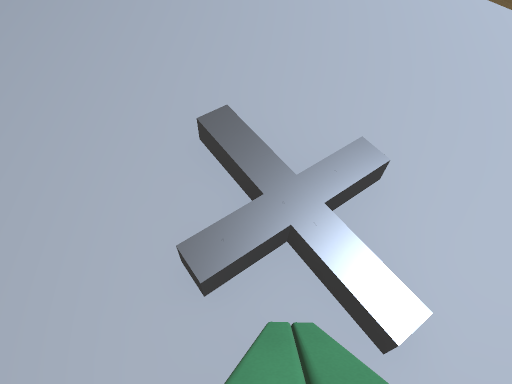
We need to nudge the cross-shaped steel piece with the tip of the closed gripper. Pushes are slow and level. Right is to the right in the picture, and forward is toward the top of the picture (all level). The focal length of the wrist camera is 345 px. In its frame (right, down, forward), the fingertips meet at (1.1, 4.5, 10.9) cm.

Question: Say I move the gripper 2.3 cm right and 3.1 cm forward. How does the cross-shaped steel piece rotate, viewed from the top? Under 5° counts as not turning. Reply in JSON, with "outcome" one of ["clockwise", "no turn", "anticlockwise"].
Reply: {"outcome": "anticlockwise"}

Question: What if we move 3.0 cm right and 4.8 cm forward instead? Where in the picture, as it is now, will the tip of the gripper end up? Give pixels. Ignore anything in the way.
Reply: (358, 207)

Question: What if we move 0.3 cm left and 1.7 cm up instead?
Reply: (286, 319)

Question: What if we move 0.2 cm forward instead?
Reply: (289, 327)
